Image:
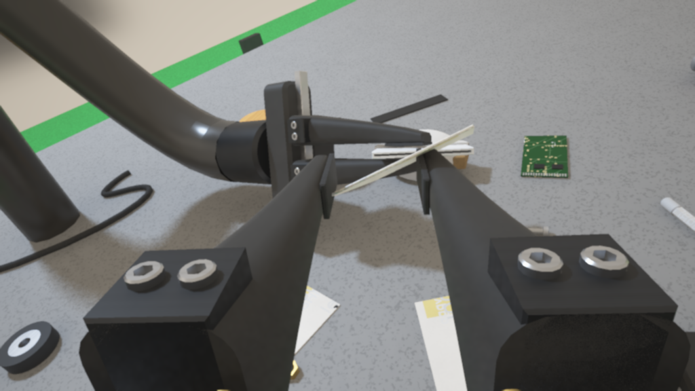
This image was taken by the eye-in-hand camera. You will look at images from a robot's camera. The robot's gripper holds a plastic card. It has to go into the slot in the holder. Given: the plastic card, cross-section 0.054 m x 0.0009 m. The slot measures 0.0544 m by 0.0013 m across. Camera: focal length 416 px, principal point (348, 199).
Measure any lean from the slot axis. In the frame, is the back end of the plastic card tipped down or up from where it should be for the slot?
up

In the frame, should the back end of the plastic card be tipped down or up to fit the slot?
down

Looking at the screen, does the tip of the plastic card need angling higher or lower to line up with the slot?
Higher

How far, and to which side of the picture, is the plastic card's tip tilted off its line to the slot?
8° to the right

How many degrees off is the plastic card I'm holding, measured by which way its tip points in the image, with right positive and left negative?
8°

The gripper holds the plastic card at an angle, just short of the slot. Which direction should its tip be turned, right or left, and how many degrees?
Left, 8 degrees

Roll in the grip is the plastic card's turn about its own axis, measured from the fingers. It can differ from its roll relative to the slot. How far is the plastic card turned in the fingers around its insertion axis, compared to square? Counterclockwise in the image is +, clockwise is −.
23°

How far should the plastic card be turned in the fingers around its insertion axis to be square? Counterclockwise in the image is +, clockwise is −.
-23°

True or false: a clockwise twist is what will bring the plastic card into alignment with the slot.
True

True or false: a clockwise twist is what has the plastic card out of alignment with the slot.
False

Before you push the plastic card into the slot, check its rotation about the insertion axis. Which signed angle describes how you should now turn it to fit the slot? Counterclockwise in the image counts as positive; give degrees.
-24°
